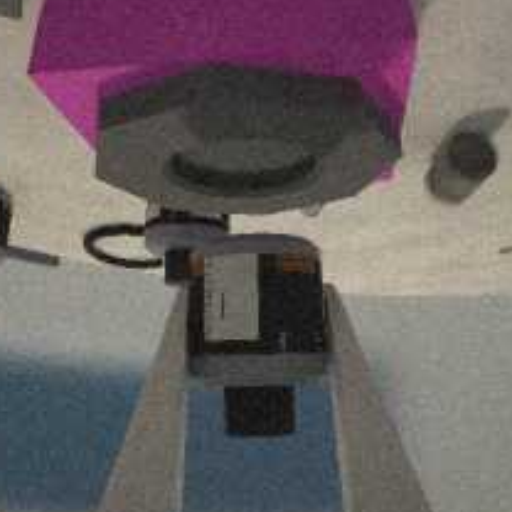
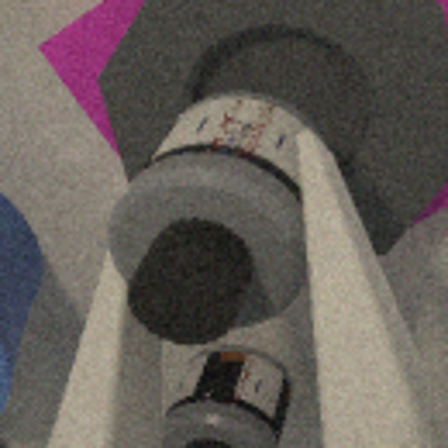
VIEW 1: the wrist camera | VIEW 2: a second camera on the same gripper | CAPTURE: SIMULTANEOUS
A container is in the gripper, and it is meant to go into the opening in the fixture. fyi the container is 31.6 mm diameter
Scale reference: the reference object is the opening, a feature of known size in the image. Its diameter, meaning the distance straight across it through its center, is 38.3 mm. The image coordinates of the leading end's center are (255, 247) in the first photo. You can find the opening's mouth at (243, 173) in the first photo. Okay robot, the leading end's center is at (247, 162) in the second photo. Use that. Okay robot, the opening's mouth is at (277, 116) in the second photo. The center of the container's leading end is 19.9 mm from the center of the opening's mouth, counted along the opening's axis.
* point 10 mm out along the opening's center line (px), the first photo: (244, 209)
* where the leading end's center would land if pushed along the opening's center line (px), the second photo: (265, 120)
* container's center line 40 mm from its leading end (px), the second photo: (193, 279)
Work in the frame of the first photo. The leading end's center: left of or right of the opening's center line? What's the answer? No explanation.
right
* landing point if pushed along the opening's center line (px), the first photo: (253, 173)
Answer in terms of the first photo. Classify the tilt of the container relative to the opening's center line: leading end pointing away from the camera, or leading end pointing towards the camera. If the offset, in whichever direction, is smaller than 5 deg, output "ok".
ok
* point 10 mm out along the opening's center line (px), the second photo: (269, 136)
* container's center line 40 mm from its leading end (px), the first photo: (259, 407)
